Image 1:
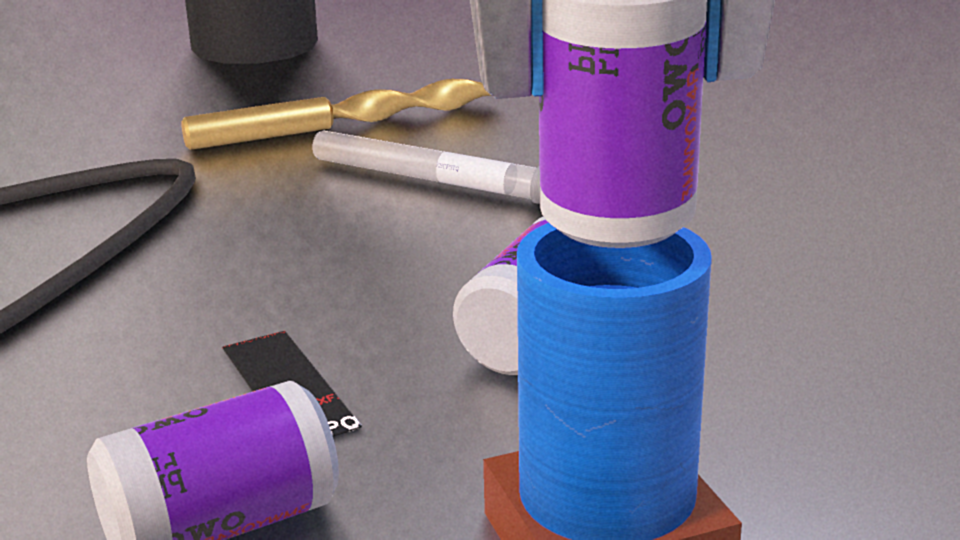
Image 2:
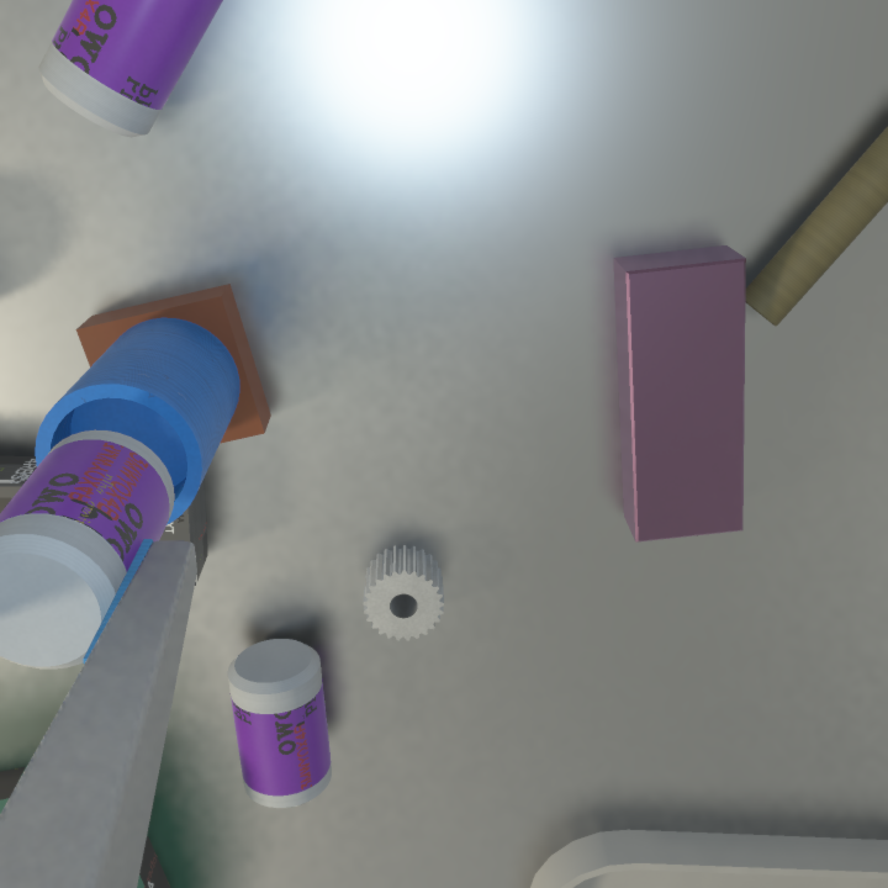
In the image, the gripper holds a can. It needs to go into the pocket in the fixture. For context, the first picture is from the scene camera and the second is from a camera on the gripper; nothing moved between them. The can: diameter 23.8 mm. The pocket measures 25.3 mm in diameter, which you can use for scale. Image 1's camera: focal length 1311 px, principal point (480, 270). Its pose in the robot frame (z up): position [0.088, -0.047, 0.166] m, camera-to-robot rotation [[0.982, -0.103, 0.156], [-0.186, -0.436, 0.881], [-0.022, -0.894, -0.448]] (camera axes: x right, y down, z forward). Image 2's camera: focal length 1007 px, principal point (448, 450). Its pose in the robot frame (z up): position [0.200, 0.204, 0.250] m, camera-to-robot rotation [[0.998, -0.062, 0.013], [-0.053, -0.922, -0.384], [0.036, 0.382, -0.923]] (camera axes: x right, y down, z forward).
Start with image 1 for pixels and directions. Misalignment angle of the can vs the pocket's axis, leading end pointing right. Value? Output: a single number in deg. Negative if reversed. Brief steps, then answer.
Leading end at (617, 217)
30 mm back along its center line: (621, 31)
If it were straight, that would be at (622, 28)
The difference has a component of 1.6 px left
At about 6.97 px/mm, that's 1.6 / 6.97 = 0.2 mm
Its tail end leans asin(0.2 / 30) = 0° that way
Answer: 0
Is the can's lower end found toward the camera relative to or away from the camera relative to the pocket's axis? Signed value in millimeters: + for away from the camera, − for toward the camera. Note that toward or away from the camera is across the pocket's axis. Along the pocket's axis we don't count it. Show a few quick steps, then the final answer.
Image 1: leading end at (617, 217), pocket at (613, 252)
Image 2: leading end at (110, 485), pocket at (119, 461)
Let g be the gap along the axis, d the offset away from image 1's camera, and s the offset to the right in image 1
s ≈ 0.5 mm
In image 1 it looks 5.5 mm out along the axis: 0.9 g + 0.44 d = 5.5
In image 2 it looks 4.4 mm out along the axis: 0.47 g - 0.81 d - 0.35 s = 4.4
Solving: g = 6.9 mm, d = -1.6 mm
Answer: -1.6
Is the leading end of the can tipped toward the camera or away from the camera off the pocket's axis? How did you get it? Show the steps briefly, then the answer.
Leading end at (617, 217)
30 mm back along its center line: (621, 31)
If it were straight, that would be at (622, 28)
The difference has a component of 3.3 px toward the camera
At about 1.97 px/mm, that's 3.3 / 1.97 = 1.7 mm
Its tail end leans asin(1.7 / 30) = 3° that way, so its leading end points away from the camera
Answer: away
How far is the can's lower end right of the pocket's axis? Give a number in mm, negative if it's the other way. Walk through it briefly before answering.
Leading end at (617, 217), pocket at (613, 252)
Gap along the axis ≈ 6.9 mm
Pushed straight in, it lands at (616, 257)
Its miss has a component of 3.1 px right
Scale that way ≈ 6.36 px/mm
Offset = 3.1 / 6.36 = 0.5 mm
Answer: 0.5
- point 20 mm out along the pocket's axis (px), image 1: (616, 133)
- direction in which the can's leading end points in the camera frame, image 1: [0.04, 0.87, 0.50]
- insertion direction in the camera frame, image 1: [0.02, 0.89, 0.45]
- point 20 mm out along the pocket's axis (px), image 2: (87, 508)
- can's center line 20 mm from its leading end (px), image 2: (75, 541)
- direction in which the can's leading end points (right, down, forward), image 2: [-0.02, -0.43, 0.90]
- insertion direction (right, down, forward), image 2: [-0.04, -0.38, 0.92]
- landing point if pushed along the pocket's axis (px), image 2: (120, 470)
